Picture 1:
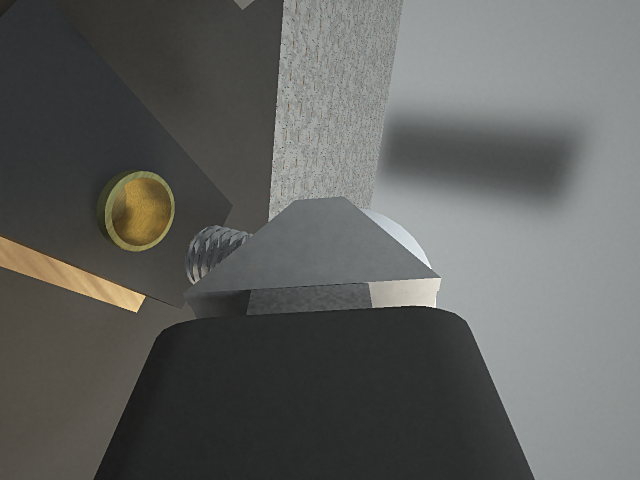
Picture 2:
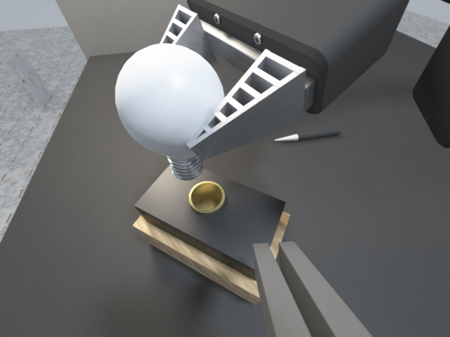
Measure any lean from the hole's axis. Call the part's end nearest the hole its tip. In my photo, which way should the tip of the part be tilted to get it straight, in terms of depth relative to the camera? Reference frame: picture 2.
Toward the camera
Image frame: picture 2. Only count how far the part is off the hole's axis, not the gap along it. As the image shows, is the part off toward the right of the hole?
No
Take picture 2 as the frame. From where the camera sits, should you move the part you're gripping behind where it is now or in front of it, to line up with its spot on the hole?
In front
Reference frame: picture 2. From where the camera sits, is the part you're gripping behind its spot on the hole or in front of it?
Behind
